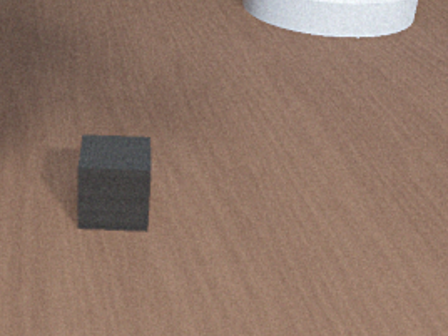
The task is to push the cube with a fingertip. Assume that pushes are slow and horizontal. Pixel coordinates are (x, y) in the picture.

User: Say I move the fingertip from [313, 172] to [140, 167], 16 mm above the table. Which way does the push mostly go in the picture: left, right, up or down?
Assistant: left

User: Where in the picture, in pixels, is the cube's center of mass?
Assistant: [114, 182]

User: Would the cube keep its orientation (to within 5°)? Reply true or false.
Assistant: true
